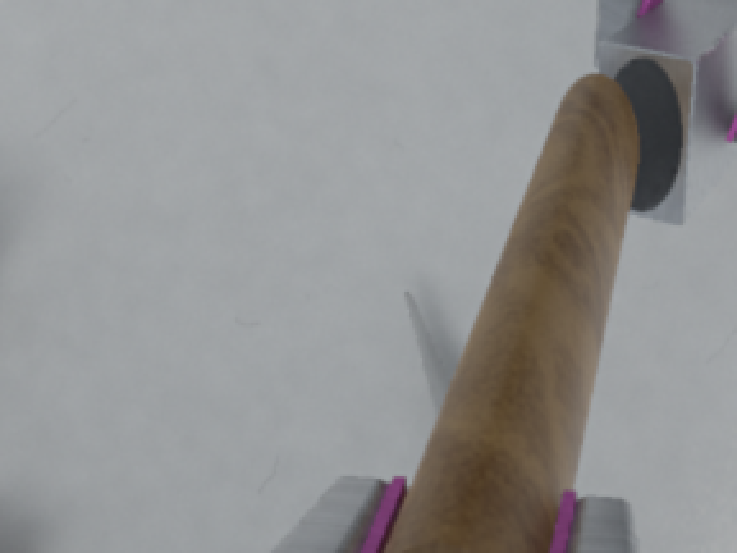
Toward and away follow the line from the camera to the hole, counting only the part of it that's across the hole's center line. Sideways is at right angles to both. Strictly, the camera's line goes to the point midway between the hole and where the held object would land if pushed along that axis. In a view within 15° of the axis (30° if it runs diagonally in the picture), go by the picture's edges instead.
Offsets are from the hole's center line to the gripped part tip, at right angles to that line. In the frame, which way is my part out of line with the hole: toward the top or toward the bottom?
top

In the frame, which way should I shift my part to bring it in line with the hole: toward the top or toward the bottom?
bottom

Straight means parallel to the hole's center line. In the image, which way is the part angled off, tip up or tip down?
Tip up

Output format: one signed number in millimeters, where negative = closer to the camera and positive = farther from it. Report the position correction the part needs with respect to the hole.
-3.7

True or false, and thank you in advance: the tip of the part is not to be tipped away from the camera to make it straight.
True

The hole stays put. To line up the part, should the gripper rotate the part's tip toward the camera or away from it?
Rotate the tip 11° toward the camera.
